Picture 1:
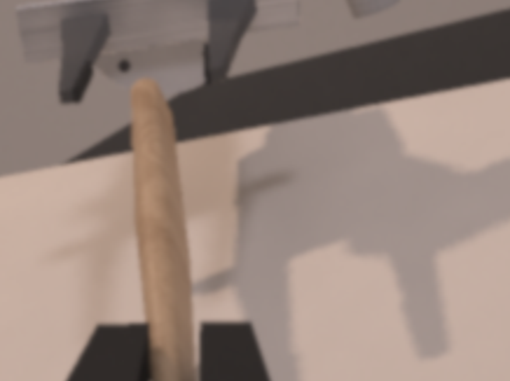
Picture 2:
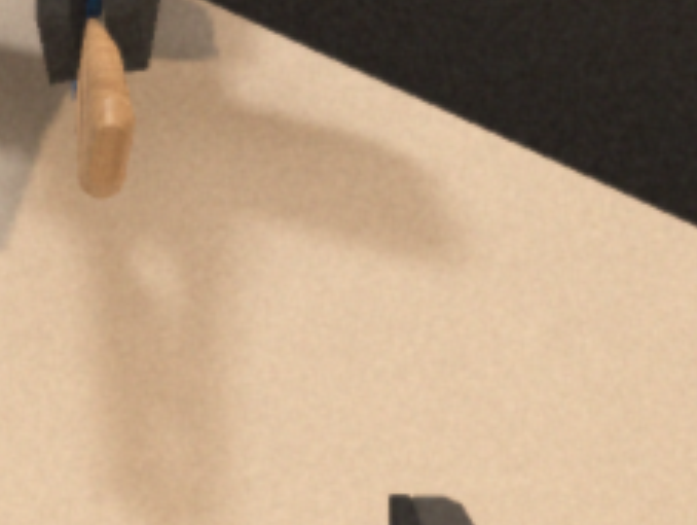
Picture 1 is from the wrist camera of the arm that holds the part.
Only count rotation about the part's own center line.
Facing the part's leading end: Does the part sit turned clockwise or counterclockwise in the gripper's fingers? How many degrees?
20.3 degrees clockwise

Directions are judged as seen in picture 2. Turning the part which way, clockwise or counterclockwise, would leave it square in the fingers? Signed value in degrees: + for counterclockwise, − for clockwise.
+20.3

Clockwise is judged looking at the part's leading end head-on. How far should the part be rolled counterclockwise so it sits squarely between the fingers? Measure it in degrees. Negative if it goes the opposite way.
+20.3
